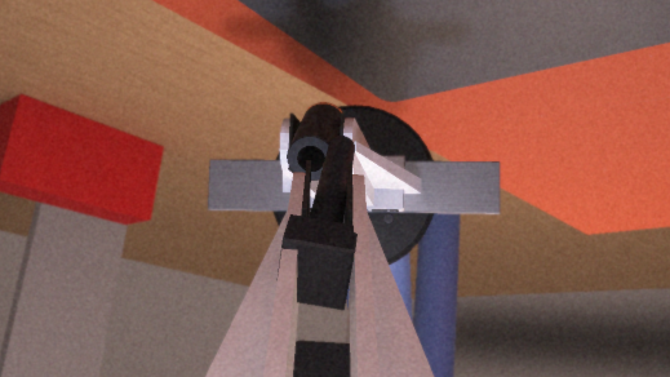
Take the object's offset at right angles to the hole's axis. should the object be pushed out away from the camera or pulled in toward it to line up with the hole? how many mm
pushed out away from the camera, 6.0 mm
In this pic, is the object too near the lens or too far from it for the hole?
Too near
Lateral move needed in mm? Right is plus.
-7.1 mm
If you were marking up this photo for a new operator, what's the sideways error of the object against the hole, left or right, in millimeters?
Right, 7.1 mm
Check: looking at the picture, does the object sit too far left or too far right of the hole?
Too far right
